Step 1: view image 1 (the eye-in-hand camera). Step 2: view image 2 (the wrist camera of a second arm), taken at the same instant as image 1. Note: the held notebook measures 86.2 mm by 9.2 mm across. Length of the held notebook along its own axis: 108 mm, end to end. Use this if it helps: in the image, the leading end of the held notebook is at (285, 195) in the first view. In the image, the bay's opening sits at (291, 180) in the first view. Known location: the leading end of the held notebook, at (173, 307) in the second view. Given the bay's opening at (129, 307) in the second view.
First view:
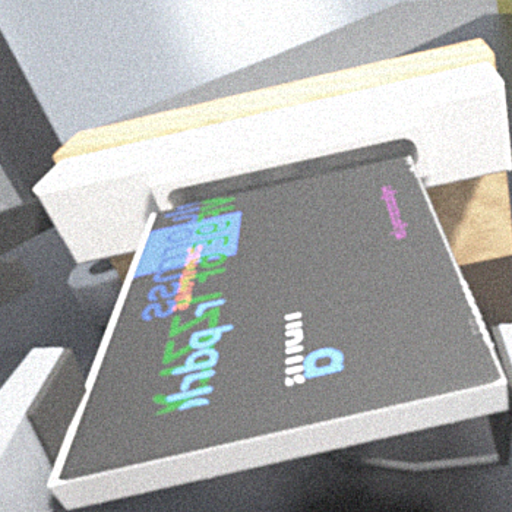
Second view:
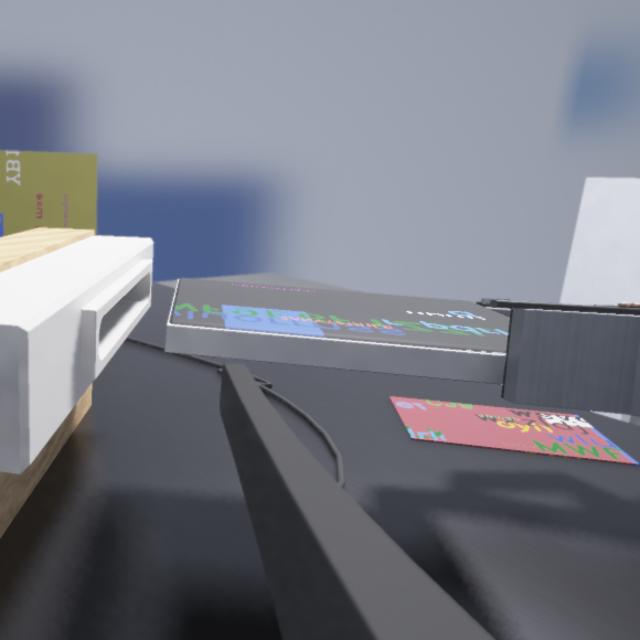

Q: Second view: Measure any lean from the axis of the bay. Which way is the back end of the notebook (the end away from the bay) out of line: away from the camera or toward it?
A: Away from the camera
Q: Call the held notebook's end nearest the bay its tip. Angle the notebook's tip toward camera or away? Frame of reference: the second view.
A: away
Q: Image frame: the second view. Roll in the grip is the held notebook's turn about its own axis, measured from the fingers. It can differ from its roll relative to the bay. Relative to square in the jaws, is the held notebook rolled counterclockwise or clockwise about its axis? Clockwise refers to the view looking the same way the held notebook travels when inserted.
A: Counterclockwise
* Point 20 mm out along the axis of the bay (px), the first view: (287, 205)
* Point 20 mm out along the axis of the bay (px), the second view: (190, 311)
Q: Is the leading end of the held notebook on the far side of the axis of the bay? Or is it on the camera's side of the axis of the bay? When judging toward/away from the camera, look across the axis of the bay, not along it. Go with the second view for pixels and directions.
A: Camera's side
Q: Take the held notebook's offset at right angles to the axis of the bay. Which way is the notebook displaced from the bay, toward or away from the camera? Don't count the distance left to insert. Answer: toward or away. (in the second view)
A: toward
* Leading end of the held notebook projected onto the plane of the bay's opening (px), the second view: (129, 304)
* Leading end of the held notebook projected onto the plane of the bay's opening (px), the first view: (289, 177)
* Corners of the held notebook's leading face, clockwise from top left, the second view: (178, 279), (176, 297), (165, 350), (167, 324)
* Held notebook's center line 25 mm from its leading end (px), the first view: (285, 232)
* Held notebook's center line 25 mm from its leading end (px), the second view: (250, 314)
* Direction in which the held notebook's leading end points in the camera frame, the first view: [-0.14, -0.58, 0.80]
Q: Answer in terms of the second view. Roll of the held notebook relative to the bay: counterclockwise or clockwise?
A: Clockwise
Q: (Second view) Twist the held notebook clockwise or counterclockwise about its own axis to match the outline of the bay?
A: Counterclockwise
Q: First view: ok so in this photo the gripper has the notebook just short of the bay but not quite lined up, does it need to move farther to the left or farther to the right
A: farther to the right
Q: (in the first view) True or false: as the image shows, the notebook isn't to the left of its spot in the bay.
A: False
